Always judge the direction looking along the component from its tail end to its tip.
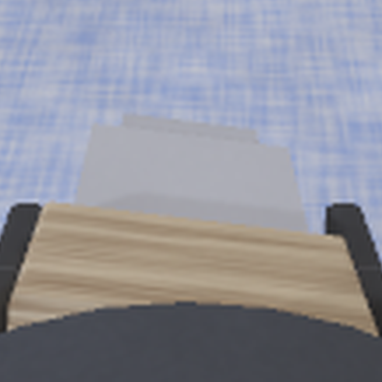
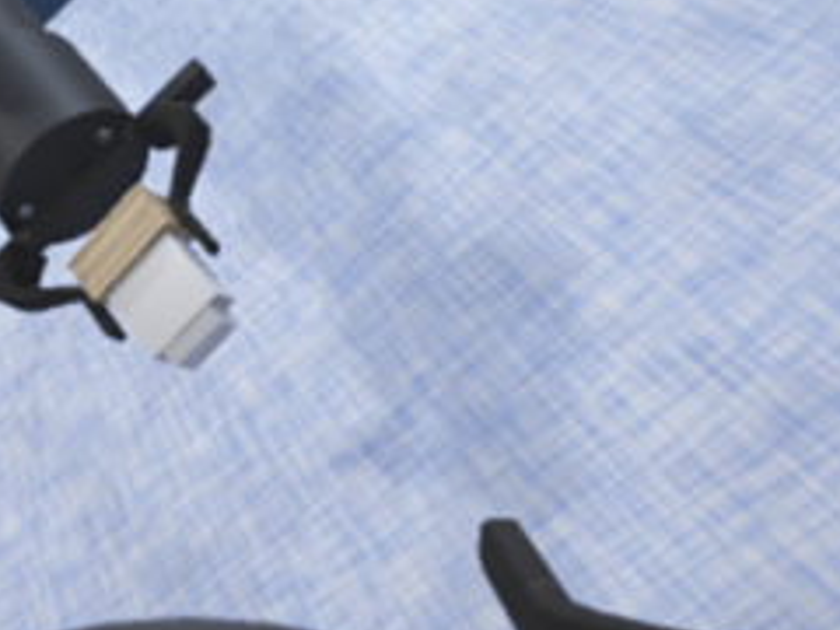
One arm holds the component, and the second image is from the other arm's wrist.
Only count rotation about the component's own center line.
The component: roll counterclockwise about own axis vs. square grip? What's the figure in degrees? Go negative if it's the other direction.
-8
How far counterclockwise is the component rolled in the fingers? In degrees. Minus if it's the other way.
-8
